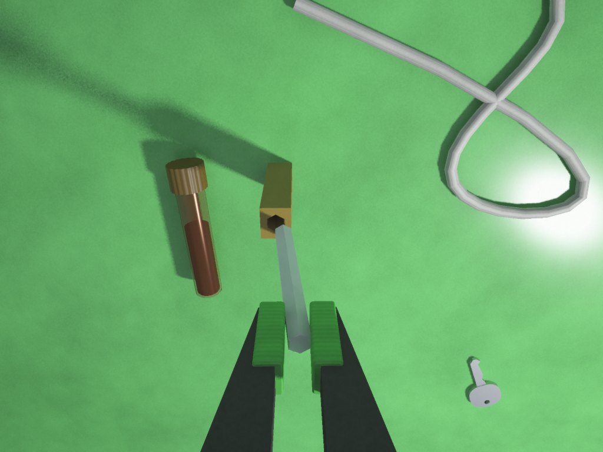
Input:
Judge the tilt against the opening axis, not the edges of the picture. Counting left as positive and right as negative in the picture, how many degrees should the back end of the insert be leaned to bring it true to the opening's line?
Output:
5.8°
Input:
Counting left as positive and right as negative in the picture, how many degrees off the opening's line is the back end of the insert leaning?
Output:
-5.8°
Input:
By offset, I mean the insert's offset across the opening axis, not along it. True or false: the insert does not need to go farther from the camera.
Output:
True
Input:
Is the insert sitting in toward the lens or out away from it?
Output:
out
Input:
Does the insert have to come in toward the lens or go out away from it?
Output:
in
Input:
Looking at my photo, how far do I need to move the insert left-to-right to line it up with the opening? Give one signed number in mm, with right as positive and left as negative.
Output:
-3.5 mm
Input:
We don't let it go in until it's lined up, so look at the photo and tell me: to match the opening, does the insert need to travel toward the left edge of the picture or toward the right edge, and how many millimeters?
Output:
Toward the left edge, 3.5 mm
